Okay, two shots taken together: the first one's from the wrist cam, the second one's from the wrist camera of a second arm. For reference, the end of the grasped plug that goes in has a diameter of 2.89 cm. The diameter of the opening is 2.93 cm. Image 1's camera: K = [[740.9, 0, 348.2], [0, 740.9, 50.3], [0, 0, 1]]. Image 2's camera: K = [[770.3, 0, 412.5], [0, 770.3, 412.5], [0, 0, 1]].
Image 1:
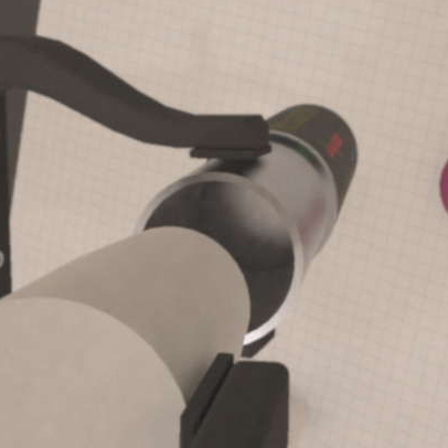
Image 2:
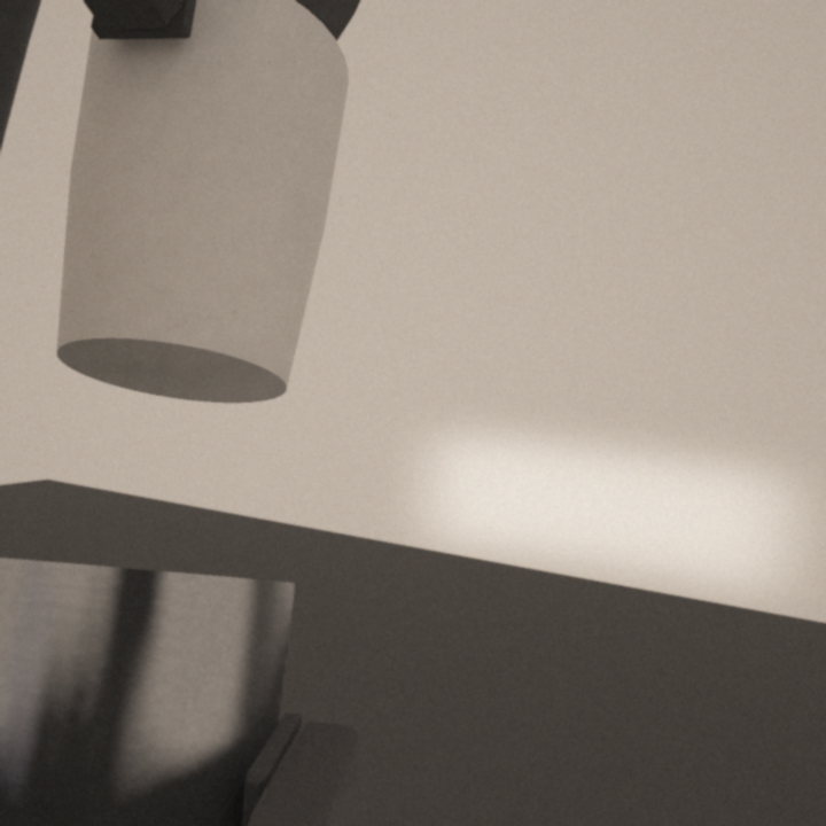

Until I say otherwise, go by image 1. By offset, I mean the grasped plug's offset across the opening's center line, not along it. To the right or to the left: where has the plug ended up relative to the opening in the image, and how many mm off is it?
To the left, 1 mm
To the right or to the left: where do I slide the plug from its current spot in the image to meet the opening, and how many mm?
To the right, 1 mm
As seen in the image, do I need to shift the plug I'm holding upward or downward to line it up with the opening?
upward
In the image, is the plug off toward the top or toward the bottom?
Bottom
